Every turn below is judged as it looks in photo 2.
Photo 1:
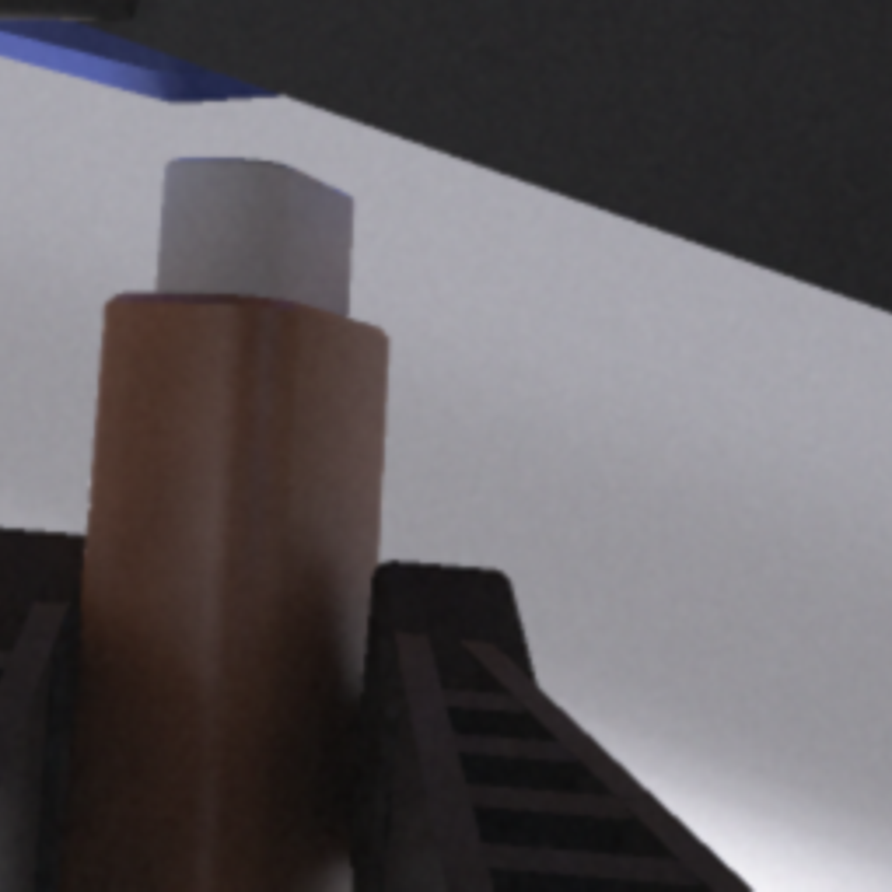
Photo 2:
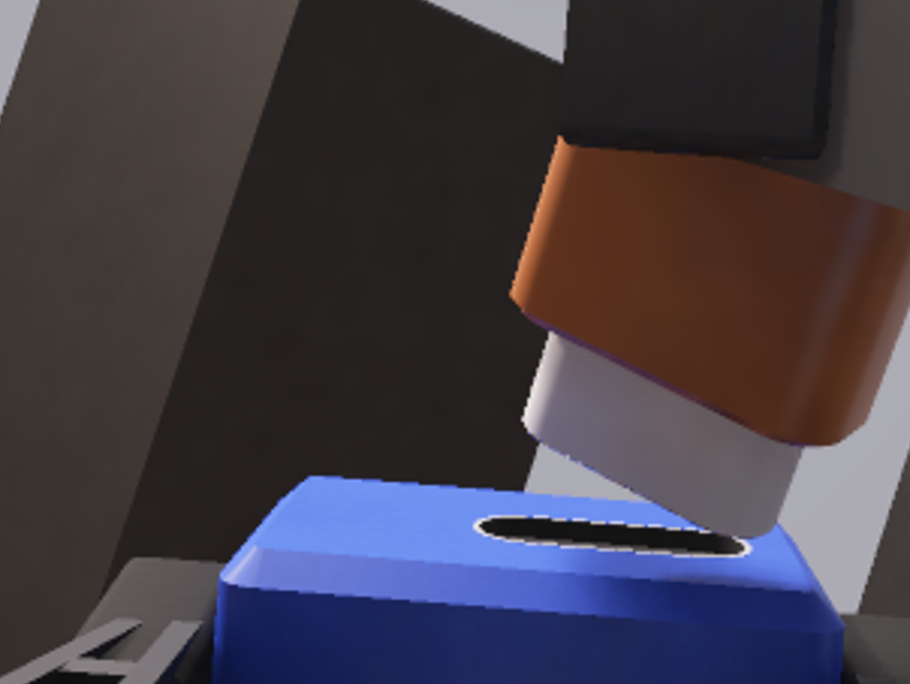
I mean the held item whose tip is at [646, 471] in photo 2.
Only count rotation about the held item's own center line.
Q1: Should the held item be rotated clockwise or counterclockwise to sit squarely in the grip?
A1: clockwise

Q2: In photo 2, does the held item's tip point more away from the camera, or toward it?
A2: away

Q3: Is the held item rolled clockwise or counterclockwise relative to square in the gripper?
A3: counterclockwise
